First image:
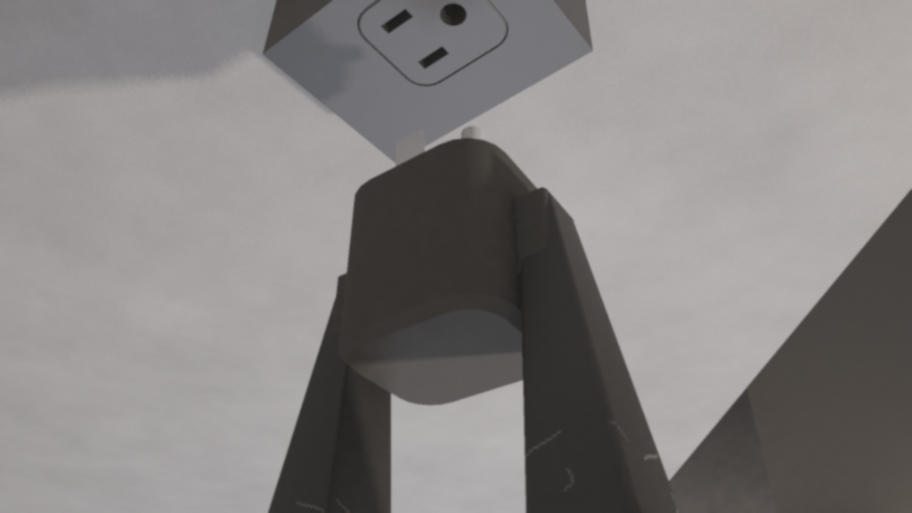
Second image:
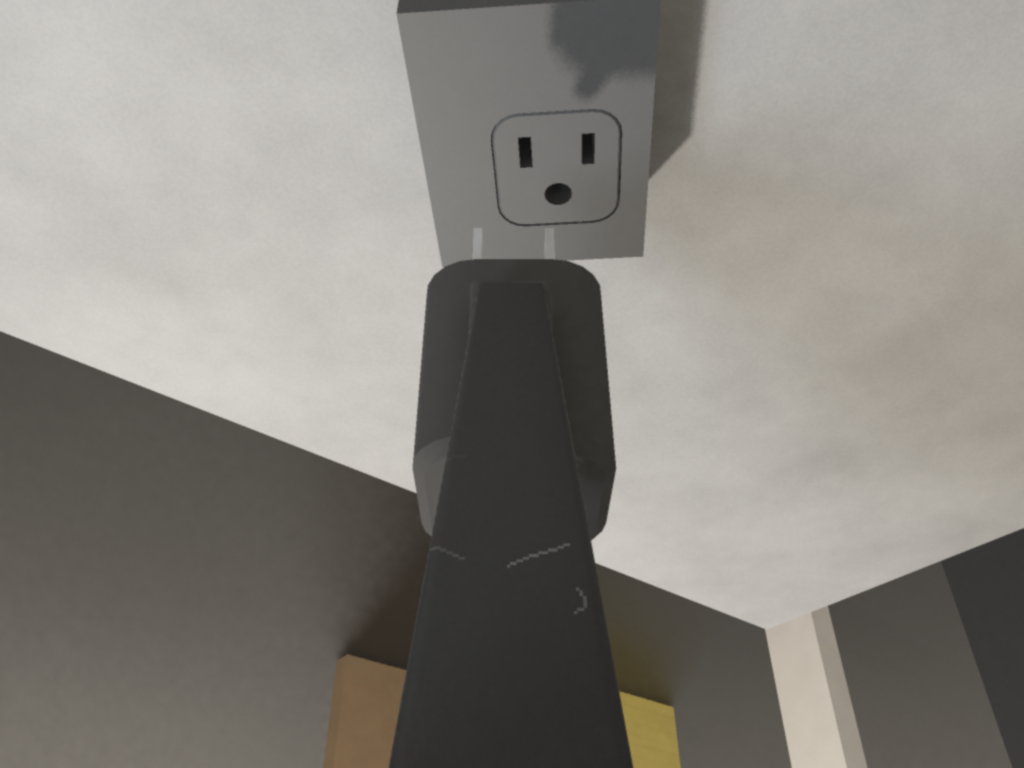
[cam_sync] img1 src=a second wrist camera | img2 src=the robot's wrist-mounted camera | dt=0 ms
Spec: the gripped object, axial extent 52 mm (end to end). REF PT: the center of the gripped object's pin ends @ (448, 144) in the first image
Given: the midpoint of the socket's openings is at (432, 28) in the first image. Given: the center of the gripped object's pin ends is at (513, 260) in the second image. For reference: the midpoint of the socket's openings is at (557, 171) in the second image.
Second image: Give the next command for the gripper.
Twist the gripped object 4° counterclockwise, as seen from its tail end. Move the gripped object 9.1 mm right and 1.7 mm to the far side. Then guide it straight in.
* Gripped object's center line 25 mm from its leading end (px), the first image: (448, 237)
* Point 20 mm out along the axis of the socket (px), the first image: (429, 88)
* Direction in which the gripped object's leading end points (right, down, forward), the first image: [0.00, -0.79, 0.61]
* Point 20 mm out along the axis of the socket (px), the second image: (560, 236)
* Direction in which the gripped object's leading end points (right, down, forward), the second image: [0.00, -0.79, 0.61]
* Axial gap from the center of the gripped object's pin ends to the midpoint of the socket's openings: 28.0 mm
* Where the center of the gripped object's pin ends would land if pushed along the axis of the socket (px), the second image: (513, 166)
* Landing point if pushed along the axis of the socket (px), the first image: (451, 58)

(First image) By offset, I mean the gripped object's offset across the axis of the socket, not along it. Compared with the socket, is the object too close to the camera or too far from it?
Too far
